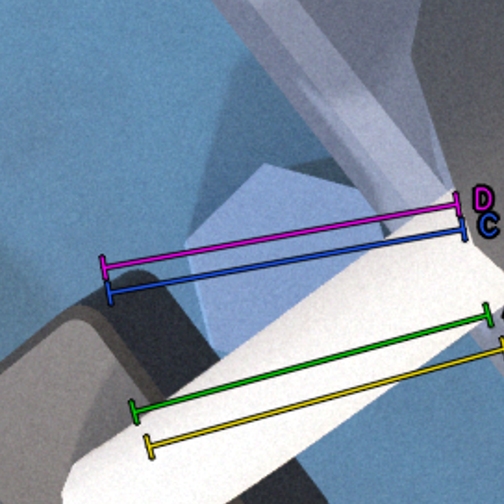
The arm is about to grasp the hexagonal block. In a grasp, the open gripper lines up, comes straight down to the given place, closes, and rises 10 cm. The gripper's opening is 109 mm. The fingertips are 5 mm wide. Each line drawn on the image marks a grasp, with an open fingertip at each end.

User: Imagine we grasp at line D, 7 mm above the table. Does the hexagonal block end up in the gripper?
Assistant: Yes
